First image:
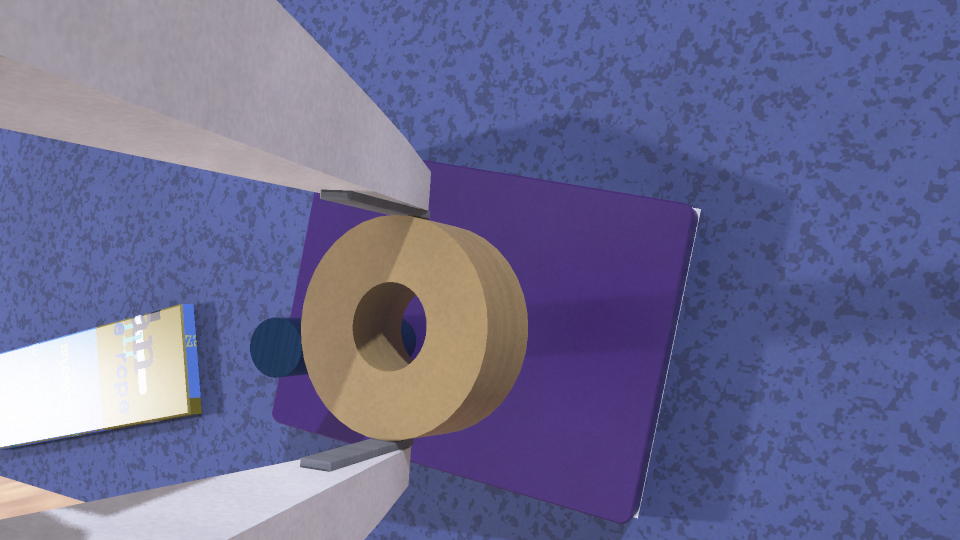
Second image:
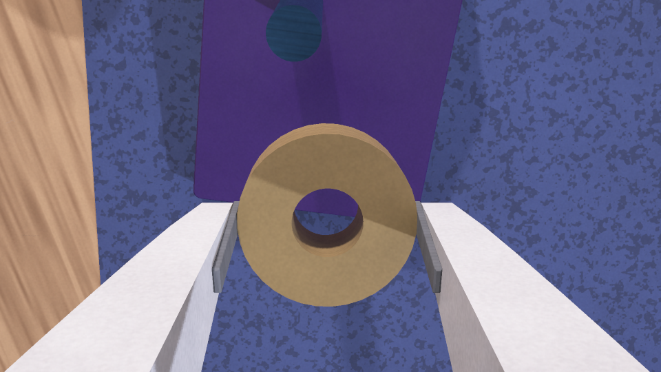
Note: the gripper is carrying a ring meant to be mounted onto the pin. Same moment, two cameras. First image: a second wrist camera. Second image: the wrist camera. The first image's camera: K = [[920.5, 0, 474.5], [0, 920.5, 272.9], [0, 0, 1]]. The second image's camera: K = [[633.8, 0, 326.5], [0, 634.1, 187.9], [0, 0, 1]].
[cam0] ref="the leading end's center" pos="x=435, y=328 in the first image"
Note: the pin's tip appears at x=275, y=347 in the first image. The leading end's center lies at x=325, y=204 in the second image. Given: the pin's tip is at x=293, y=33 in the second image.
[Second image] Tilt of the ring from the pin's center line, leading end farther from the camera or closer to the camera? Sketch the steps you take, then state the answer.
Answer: If it were straight, the ring would be seen about 24° from end-on
It's seen about 16° from end-on
Its back end leans 24 - 16 = 8° closer to the camera, so its leading end points farther from the camera
Final answer: farther
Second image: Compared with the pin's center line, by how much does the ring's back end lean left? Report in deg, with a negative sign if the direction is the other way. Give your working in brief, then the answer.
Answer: Leading end at x=325, y=204
10 mm back along its center line: x=327, y=217
If it were straight, that would be at x=325, y=224
The difference has a component of 0.5 px right
At about 4.99 px/mm, that's 0.5 / 4.99 = 0.1 mm
Its back end leans asin(0.1 / 10) = 1° that way, so its leading end points left
Final answer: -1
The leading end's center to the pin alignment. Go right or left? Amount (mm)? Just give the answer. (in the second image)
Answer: left, 9.6 mm
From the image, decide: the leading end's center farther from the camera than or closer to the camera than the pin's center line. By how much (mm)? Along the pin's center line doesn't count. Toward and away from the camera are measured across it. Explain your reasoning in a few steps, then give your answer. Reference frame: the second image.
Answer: The second image: leading end at x=325, y=204, pin at x=293, y=33
The first image: leading end at x=435, y=328, pin at x=275, y=347
Let g be the gap along the axis, d the offset away from the second image's camera, and s the offset to the right in the second image
s ≈ 9.6 mm
In the second image it looks 32.1 mm out along the axis: 0.17 g + 0.96 d - 0.21 s = 32.1
In the first image it looks -26.5 mm out along the axis: 0.54 g - 0.82 d - 0.19 s = -26.5
Solving: g = 6.5 mm, d = 34.4 mm
Final answer: farther, 34.4 mm
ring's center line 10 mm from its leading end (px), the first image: x=402, y=327
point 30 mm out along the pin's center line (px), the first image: x=170, y=353
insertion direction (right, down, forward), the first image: [0.35, 0.04, 0.94]
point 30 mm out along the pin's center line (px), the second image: x=284, y=65
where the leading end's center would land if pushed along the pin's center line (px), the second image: x=325, y=192
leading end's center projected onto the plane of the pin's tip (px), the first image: x=449, y=328
